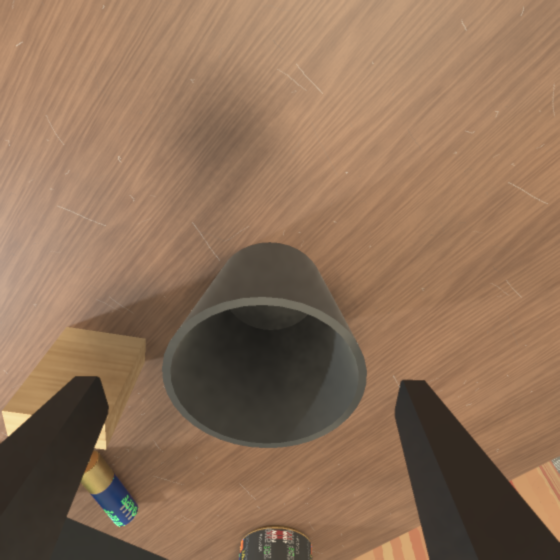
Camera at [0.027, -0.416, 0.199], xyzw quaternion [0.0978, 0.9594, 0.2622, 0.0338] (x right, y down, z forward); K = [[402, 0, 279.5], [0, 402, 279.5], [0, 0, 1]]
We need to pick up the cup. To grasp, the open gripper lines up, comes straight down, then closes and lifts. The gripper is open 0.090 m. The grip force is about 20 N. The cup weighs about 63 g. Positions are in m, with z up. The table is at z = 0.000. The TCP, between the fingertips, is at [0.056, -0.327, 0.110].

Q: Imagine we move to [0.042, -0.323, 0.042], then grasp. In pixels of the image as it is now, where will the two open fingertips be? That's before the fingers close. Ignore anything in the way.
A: [196, 281] and [394, 282]

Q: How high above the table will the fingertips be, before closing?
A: 0.042 m

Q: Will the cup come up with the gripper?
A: No.

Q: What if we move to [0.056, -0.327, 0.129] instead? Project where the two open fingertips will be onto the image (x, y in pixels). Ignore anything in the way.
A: [77, 443] and [414, 448]

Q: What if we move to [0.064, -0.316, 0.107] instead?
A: [99, 411] and [371, 414]

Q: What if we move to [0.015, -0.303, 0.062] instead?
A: [260, 333] and [470, 335]

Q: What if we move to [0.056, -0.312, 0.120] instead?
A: [112, 446] and [407, 450]

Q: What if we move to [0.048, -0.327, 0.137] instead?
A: [92, 466] and [454, 471]

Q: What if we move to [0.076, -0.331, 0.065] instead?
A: [98, 306] and [320, 308]
